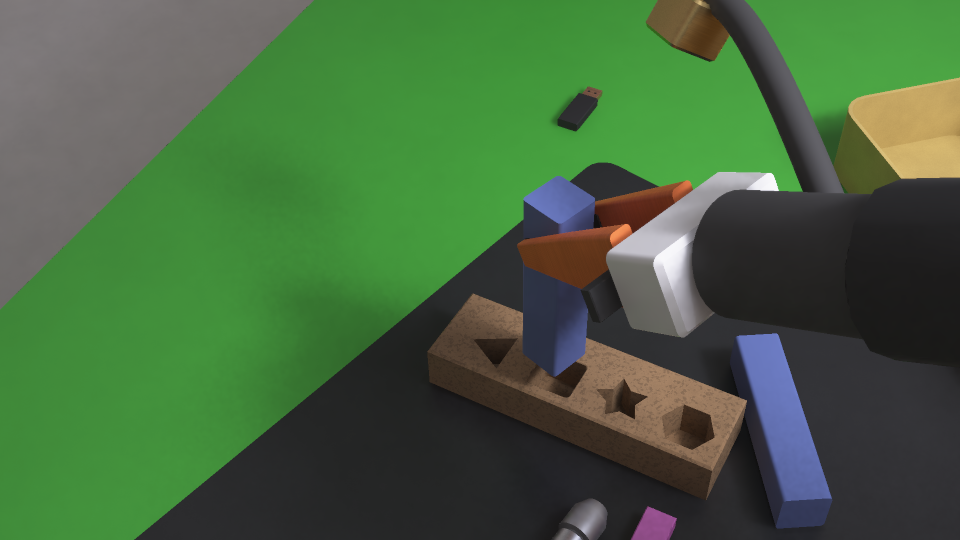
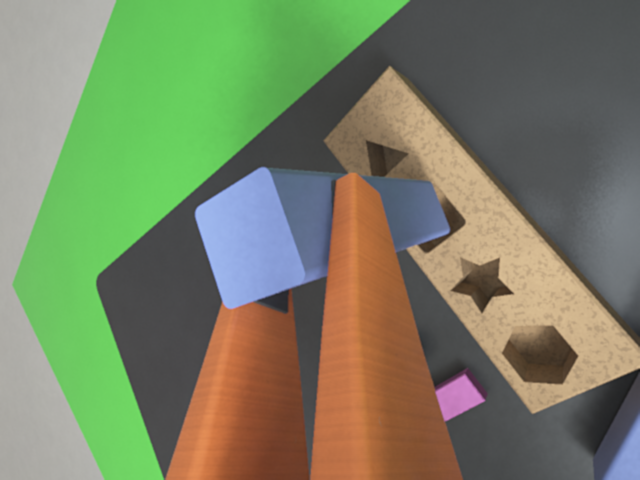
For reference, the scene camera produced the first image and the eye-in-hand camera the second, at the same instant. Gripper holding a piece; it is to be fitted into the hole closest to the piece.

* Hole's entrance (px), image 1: (557, 373)
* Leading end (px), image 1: (553, 352)
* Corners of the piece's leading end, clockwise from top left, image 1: (520, 351), (553, 327), (586, 352), (554, 377)
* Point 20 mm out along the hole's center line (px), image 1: (558, 349)
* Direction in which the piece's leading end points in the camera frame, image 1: [0.02, 0.71, 0.71]
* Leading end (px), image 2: (414, 215)
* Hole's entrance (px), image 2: (428, 218)
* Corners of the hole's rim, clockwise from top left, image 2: (393, 214), (432, 180), (467, 222), (425, 254)
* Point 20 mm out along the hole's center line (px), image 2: (415, 220)
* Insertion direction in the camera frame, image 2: [0.54, -0.10, 0.84]
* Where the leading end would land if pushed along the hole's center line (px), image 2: (425, 214)
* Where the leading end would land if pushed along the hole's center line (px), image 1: (553, 371)
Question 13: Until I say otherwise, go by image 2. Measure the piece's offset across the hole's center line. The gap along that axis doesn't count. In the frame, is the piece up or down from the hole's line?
It's up from the line in the frame.
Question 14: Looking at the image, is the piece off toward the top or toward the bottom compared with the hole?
It's off toward the top of the image.
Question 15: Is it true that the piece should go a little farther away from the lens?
No
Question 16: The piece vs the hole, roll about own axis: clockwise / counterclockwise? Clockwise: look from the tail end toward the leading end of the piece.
Clockwise
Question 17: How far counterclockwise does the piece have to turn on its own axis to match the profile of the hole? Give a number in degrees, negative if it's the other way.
18
